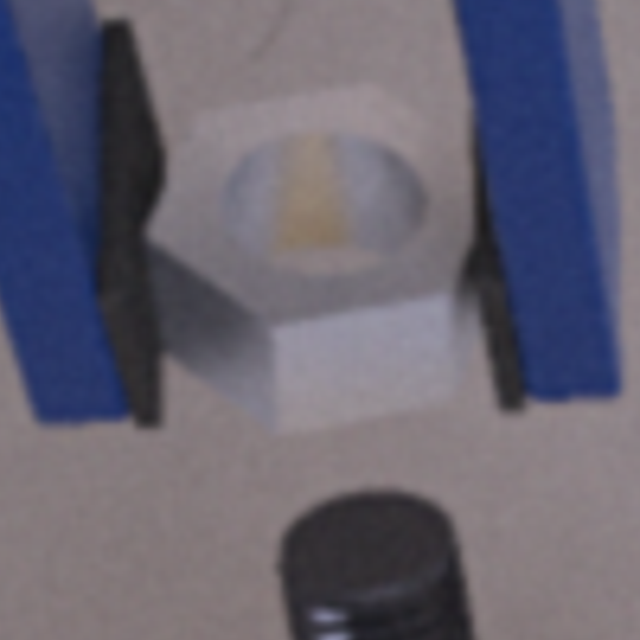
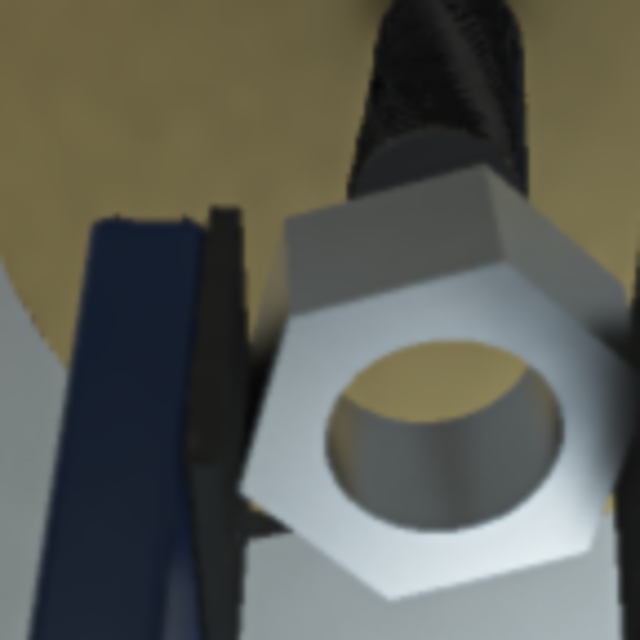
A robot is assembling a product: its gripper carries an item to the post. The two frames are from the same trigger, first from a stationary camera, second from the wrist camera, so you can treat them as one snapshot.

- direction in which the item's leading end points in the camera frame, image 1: [-0.14, 0.66, 0.74]
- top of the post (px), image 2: [436, 216]
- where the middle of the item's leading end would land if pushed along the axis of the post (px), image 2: [437, 218]

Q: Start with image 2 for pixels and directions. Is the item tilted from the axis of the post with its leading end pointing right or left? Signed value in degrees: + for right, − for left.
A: -7

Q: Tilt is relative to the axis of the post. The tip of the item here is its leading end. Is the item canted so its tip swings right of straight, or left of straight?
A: Left
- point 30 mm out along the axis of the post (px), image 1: [300, 163]
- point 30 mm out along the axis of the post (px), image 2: [420, 419]
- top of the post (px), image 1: [366, 540]
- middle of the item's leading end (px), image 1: [327, 315]
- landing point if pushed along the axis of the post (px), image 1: [367, 541]
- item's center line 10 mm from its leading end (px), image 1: [323, 204]
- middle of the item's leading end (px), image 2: [428, 331]
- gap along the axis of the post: 18 mm
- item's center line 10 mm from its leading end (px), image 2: [444, 437]

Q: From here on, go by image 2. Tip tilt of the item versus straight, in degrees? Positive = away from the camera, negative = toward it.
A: -10°

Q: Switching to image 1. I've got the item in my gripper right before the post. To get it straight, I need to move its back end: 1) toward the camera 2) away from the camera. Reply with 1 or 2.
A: 2

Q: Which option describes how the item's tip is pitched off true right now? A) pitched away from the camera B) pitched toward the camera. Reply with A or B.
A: A
